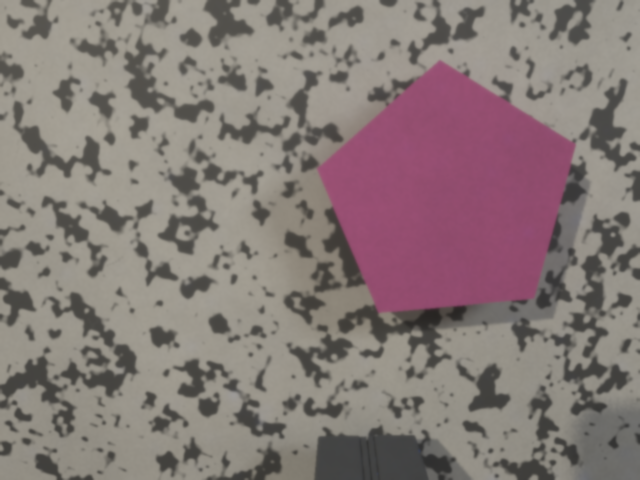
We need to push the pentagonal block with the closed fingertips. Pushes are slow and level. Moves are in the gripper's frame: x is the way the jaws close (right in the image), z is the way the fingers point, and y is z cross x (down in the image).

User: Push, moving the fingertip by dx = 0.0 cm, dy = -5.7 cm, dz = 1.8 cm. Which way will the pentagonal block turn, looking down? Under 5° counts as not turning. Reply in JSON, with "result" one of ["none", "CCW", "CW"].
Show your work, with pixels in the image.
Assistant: The push goes from (365, 466) to (364, 194).
In the image, it goes mostly up.
The center of mass is at (441, 197).
The push's line passes left of the center of mass.
Pushing up, left of the center of mass, turns it clockwise.
Answer: {"result": "CW"}

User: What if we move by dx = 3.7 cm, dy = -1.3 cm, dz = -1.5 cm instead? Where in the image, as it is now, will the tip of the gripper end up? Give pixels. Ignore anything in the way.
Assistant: (573, 477)
